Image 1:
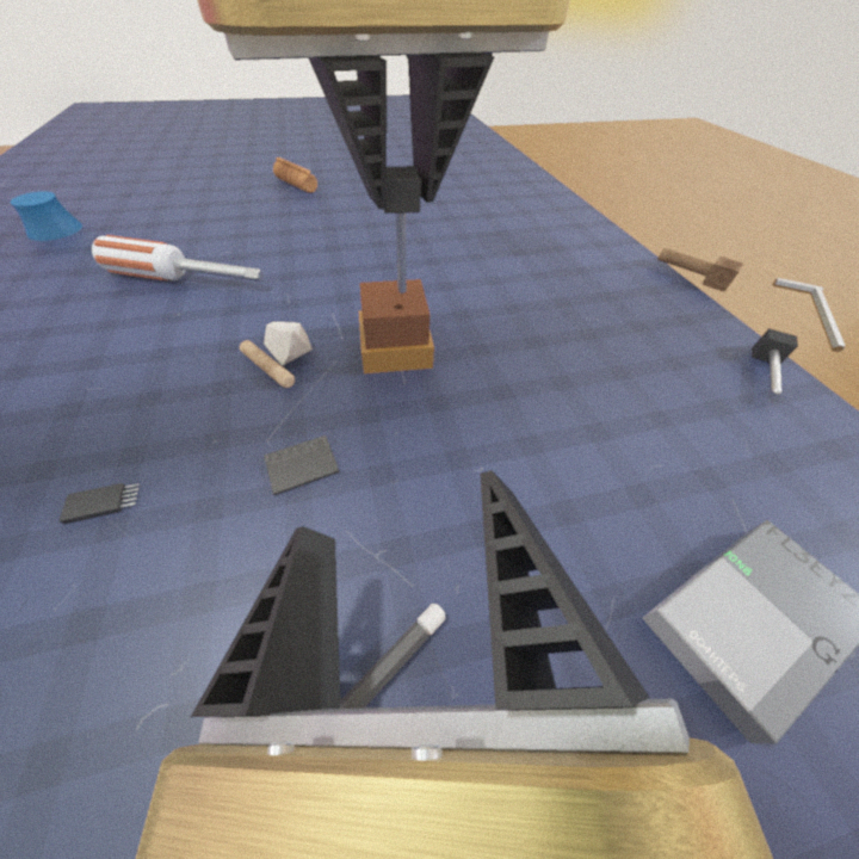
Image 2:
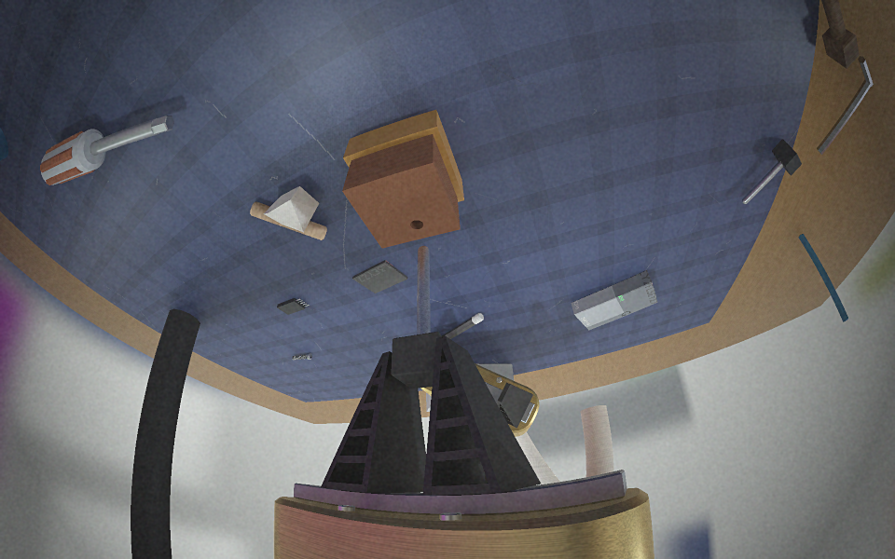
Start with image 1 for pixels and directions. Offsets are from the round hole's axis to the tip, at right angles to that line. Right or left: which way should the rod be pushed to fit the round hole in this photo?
It should be pushed to the left.
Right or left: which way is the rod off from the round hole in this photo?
It's off to the right.
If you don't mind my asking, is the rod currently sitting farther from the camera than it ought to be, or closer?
closer
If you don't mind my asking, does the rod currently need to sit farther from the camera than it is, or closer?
farther
